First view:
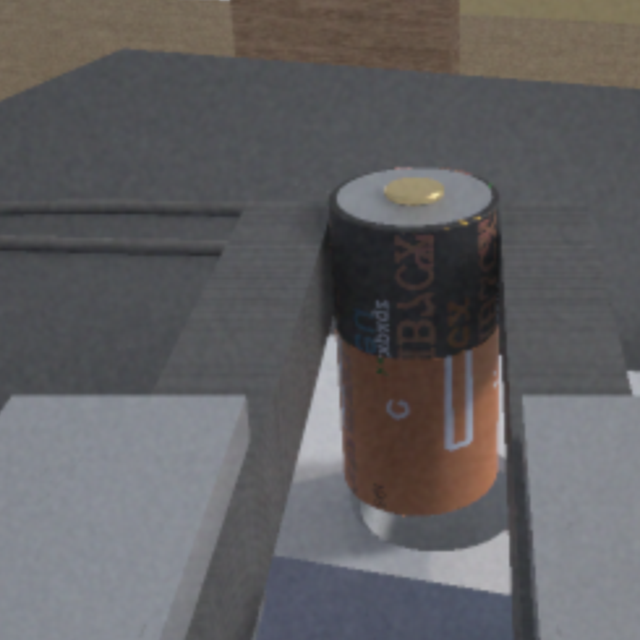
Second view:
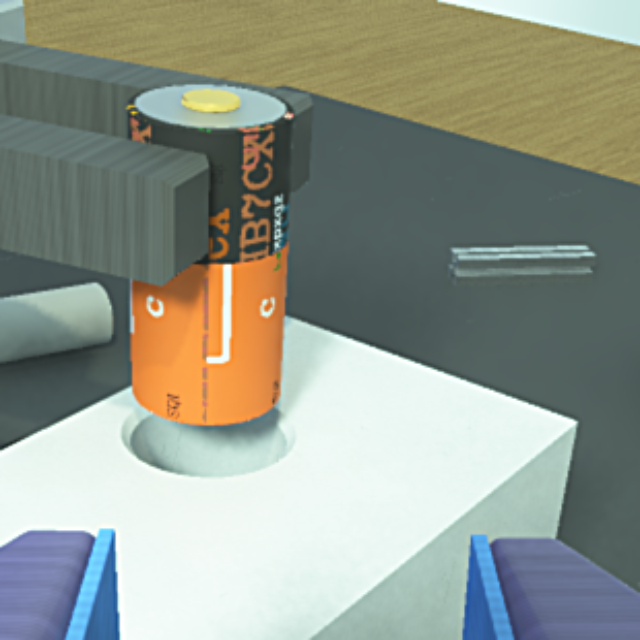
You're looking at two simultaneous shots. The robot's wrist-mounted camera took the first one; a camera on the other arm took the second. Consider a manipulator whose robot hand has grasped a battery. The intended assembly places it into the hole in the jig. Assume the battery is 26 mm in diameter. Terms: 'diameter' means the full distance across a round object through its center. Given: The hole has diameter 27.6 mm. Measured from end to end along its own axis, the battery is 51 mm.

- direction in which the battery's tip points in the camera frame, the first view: [0.00, 0.92, 0.40]
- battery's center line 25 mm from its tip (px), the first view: [418, 339]
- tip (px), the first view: [421, 468]
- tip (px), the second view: [206, 390]
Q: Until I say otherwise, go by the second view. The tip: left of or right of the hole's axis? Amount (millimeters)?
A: 0.5 mm left
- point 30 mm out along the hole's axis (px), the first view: [436, 341]
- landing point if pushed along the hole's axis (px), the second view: [206, 422]
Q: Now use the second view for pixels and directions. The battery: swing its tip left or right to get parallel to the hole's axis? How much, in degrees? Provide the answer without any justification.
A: 0.0°
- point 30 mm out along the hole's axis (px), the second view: [211, 272]
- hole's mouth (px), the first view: [439, 492]
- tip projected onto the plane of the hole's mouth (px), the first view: [421, 499]
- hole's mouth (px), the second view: [209, 432]
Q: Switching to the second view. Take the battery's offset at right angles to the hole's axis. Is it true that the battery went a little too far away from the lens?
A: Yes
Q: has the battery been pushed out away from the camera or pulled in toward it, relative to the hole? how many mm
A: pushed out away from the camera, 3.5 mm
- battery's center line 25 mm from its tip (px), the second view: [208, 256]
